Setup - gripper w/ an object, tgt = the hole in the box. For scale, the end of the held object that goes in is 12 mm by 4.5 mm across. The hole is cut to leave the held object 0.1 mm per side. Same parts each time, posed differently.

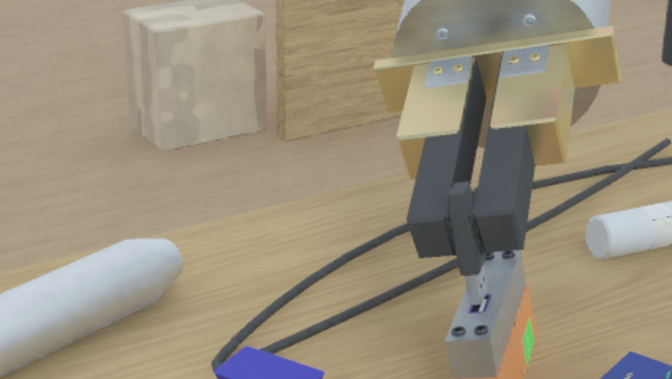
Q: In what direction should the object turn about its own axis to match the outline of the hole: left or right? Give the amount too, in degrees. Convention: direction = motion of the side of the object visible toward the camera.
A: 0 degrees

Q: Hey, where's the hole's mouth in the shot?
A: (479, 303)

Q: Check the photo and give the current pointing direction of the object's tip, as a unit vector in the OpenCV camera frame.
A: [0.23, 0.87, 0.44]

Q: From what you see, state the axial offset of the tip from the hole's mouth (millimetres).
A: 2.7 mm

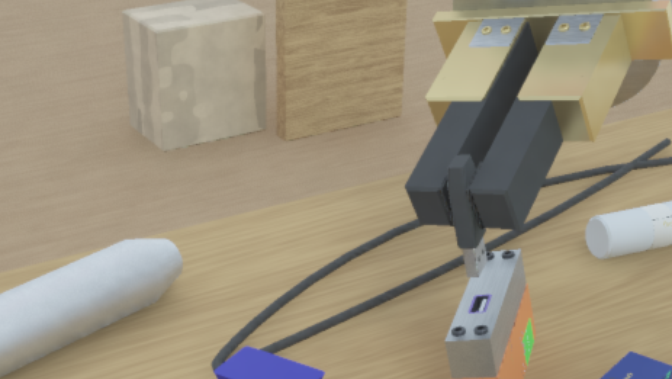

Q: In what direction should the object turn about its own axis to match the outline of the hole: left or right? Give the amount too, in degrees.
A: right, 5 degrees

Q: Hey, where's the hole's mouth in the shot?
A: (479, 303)

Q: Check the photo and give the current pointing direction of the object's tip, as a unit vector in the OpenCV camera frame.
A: [0.22, 0.85, 0.48]

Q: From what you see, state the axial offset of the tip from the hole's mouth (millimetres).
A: 11.3 mm

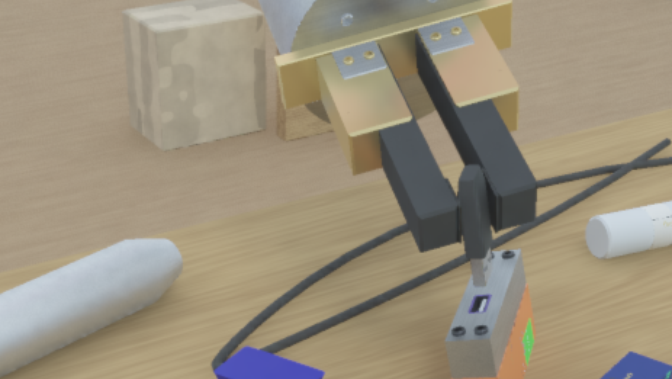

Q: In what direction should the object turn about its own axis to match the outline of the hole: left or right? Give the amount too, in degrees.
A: right, 3 degrees

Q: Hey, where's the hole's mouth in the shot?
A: (479, 303)

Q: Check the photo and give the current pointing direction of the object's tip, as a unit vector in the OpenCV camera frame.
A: [0.21, 0.81, 0.56]

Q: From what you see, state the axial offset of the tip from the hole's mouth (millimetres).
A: 9.4 mm

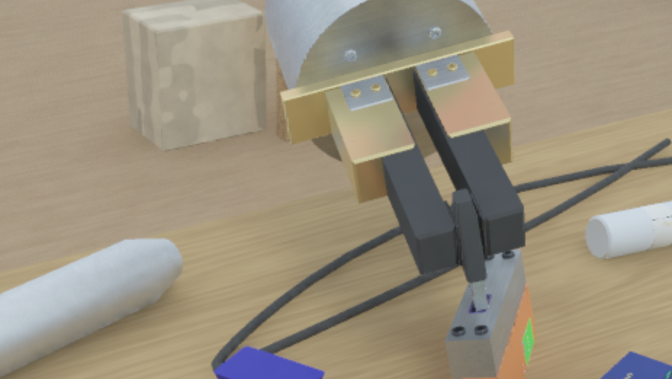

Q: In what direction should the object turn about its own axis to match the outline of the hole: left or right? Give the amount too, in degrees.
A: left, 19 degrees

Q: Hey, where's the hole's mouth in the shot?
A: (479, 303)

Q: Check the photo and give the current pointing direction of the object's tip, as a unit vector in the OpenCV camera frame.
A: [0.23, 0.84, 0.48]

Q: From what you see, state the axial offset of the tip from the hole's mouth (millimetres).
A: 0.4 mm

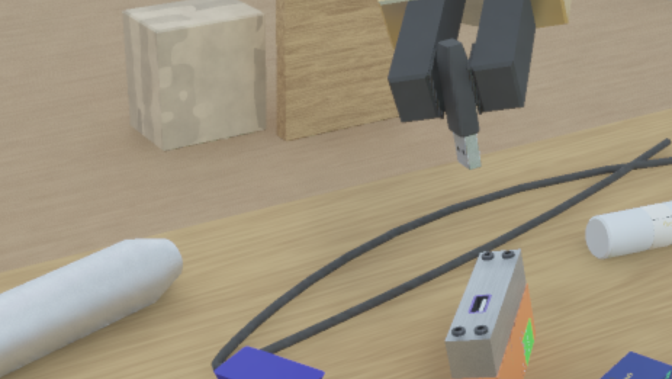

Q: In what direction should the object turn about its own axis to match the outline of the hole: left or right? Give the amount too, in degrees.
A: left, 31 degrees

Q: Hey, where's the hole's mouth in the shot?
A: (479, 303)

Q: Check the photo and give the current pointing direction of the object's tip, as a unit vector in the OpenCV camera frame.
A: [0.22, 0.88, 0.41]

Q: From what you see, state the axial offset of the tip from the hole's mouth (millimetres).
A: 51.5 mm

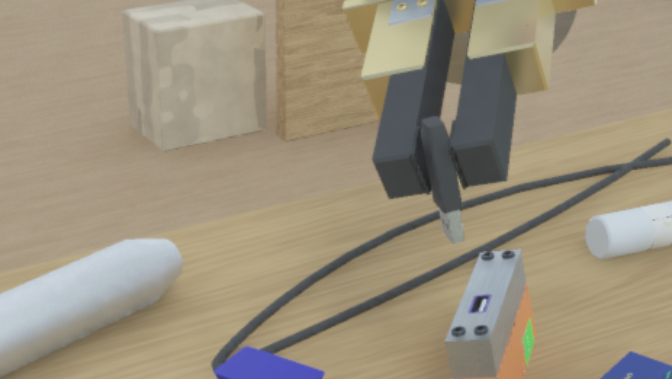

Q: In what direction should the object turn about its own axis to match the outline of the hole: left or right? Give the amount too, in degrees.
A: left, 28 degrees

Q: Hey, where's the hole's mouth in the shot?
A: (479, 303)

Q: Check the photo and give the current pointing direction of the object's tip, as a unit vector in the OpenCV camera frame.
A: [0.23, 0.87, 0.44]

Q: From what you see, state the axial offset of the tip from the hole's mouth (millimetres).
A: 28.6 mm

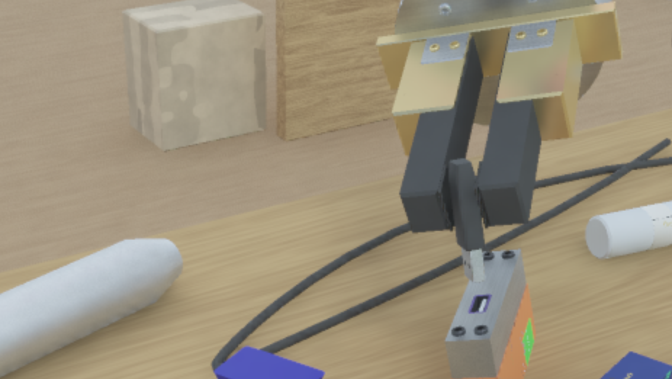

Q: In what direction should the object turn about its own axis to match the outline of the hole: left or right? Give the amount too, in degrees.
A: left, 27 degrees

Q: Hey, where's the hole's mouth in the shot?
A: (479, 303)

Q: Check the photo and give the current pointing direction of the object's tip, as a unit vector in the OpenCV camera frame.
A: [0.17, 0.94, 0.29]

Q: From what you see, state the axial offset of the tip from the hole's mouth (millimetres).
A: 10.2 mm
